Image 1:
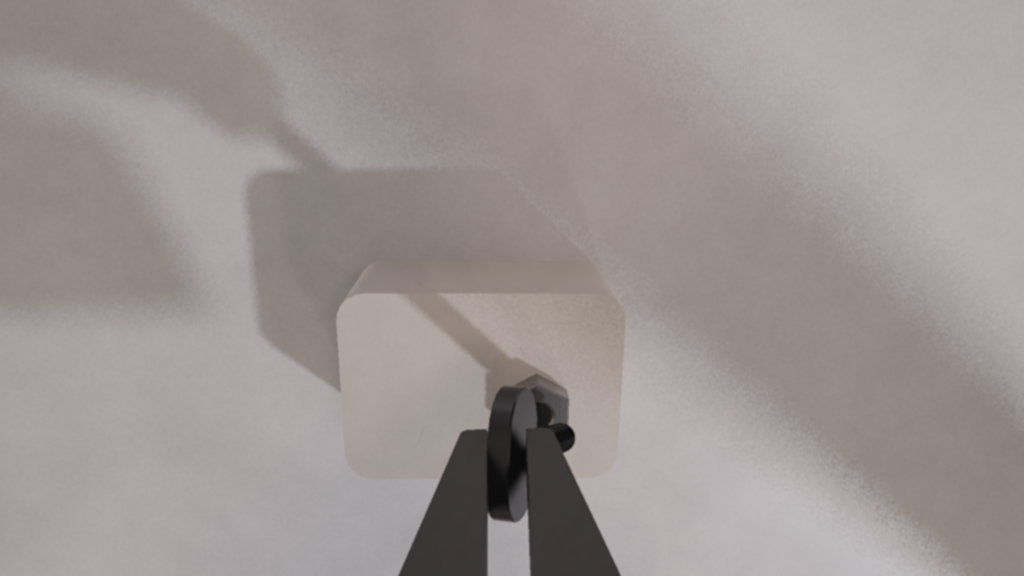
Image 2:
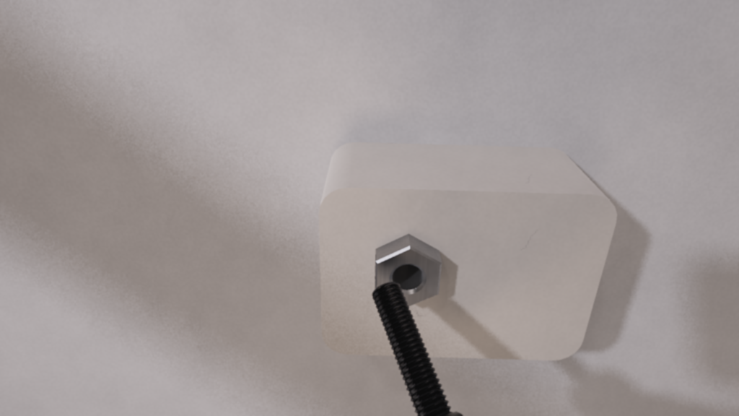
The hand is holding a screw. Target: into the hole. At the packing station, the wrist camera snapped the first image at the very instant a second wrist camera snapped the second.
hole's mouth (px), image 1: (537, 417)
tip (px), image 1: (562, 437)
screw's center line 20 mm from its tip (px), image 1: (535, 445)
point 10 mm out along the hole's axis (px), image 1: (540, 440)
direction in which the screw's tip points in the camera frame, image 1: [0.30, 0.13, 0.94]
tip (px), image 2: (385, 289)
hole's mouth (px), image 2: (407, 279)
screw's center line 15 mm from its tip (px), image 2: (413, 361)
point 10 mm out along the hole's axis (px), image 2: (410, 309)
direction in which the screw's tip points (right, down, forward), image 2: [-0.31, -0.75, 0.59]
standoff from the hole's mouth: 5.9 mm
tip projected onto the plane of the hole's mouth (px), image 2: (385, 272)
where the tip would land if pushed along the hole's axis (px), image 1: (559, 423)

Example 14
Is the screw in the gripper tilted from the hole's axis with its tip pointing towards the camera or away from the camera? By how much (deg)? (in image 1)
27.6° away

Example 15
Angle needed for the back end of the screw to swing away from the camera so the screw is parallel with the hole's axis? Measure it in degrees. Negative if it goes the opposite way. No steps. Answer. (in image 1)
27.6

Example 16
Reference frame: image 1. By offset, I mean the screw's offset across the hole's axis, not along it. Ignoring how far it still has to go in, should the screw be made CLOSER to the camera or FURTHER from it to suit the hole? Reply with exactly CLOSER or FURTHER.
CLOSER

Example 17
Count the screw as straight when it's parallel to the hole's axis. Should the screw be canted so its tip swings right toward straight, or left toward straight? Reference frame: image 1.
Left

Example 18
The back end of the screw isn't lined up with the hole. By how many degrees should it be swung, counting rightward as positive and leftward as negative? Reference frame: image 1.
+15.1°

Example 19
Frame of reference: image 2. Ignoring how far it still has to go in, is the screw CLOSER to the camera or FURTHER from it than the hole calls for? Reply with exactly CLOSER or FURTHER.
CLOSER
